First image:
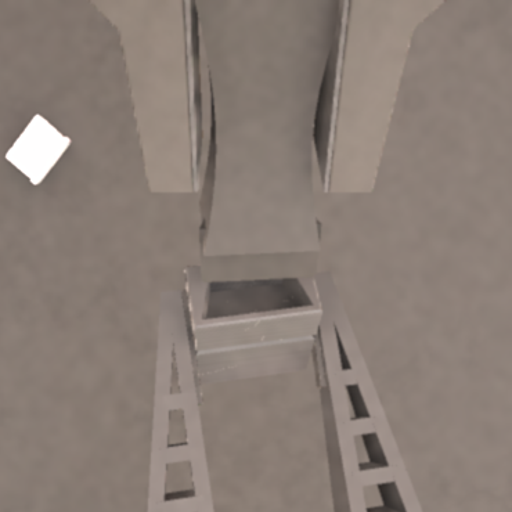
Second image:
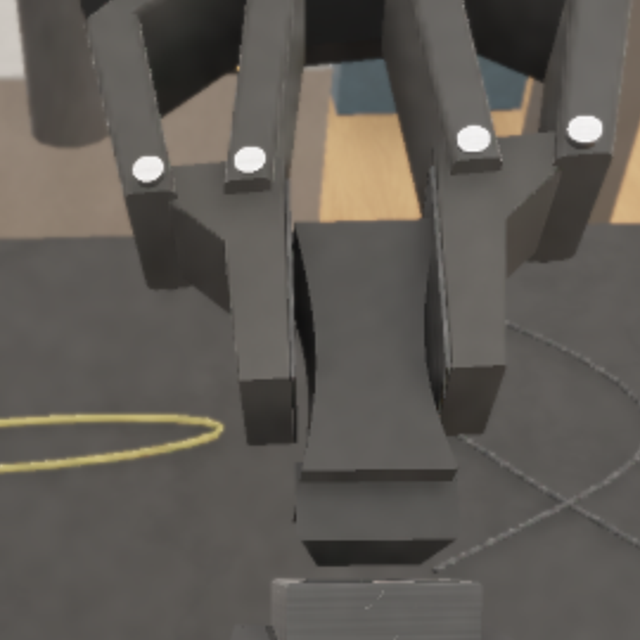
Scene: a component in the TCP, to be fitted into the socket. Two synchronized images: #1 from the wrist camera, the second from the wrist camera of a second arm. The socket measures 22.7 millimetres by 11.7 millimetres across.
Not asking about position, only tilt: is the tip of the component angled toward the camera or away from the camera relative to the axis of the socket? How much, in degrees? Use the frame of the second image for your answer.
Toward, 20°
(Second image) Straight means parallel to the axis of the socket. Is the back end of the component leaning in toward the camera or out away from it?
away
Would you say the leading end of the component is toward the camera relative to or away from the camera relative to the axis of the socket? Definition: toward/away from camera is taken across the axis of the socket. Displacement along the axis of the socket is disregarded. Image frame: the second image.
Away
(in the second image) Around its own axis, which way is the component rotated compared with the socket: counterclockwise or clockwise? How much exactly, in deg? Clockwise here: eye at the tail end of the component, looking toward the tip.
Clockwise, 5°
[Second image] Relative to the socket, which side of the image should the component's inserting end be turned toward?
Left
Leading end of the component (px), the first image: x=255, y=263
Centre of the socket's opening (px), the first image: x=252, y=288
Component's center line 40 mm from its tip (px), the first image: x=261, y=40
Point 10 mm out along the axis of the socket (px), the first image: x=255, y=257
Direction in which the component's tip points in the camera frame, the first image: [0.00, 0.69, 0.72]
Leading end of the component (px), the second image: x=373, y=553
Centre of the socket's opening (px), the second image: x=371, y=580
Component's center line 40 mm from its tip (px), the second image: x=360, y=307
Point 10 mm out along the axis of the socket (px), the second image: x=371, y=508
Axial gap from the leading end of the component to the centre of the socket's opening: 4 mm
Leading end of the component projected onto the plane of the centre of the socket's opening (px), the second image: x=373, y=580
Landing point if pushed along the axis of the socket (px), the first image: x=254, y=275
